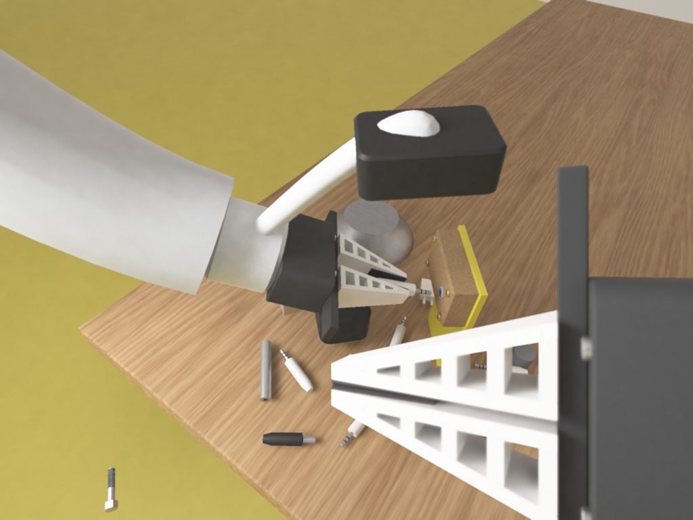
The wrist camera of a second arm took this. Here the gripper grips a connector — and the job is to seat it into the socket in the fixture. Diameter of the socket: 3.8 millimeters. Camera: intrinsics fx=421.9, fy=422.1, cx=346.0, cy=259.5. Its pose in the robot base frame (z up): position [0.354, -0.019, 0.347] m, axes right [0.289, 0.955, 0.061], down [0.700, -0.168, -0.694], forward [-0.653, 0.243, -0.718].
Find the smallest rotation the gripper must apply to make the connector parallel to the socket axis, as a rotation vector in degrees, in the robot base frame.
[12, -3, 1]

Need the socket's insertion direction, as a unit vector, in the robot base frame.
[0.26, 0.96, 0.00]

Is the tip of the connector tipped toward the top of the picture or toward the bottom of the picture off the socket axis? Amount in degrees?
Down, 9 degrees

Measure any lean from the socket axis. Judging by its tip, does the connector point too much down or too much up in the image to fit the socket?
down

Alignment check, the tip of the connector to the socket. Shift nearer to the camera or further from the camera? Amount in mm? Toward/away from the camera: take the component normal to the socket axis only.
Unclear from this view: somewhere between 3.0 mm nearer and 8.0 mm further. I'd look again from closer, or from another side.

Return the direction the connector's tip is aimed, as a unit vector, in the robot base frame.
[0.28, 0.94, -0.21]

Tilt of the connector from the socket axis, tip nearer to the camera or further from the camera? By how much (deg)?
Can't tell exactly from this view: probably between 16 degrees nearer and 22 degrees further. I'd look again from closer, or from another side.

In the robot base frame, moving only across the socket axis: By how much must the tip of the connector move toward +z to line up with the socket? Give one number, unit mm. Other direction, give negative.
-1.3

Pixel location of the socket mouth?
(440, 292)

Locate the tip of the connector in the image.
(430, 293)

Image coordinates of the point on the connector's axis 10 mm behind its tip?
(418, 291)

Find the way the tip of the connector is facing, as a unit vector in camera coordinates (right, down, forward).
[0.96, 0.18, 0.20]

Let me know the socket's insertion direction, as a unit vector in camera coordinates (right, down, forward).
[1.00, 0.02, 0.06]

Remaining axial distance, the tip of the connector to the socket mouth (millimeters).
7.9 mm

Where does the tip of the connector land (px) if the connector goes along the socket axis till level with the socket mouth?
(441, 293)
